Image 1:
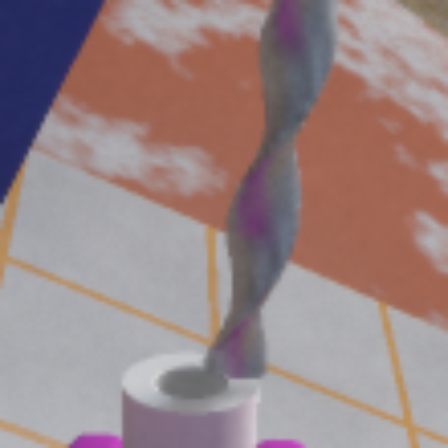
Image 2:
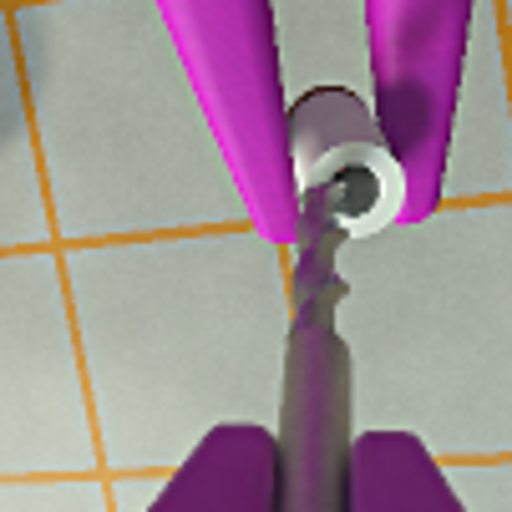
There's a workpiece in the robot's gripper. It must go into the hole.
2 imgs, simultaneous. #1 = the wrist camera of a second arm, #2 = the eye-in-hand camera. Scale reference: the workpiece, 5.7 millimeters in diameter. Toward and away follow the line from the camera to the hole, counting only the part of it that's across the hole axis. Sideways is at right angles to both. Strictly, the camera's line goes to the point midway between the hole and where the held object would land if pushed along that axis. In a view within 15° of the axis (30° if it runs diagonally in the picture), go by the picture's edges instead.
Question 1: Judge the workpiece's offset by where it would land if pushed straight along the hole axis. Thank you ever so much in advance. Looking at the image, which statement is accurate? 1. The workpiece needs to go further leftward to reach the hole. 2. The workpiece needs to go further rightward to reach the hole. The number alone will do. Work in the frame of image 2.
2
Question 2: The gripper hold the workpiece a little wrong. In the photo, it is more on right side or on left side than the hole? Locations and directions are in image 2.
Left side
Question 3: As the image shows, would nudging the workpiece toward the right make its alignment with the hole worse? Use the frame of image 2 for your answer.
No
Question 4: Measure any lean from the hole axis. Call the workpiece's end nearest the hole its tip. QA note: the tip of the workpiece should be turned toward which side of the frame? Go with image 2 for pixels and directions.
Left
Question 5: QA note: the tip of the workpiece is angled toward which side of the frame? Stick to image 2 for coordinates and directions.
Right
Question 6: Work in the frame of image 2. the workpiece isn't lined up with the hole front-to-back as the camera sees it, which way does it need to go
back, away from the camera
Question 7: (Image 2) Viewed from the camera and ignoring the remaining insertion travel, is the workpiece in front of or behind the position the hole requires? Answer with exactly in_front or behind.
in_front
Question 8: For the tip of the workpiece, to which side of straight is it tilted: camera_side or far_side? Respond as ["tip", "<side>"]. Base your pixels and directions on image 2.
["tip", "far_side"]
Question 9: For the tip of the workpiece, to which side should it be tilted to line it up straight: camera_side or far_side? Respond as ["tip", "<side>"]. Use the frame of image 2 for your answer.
["tip", "camera_side"]
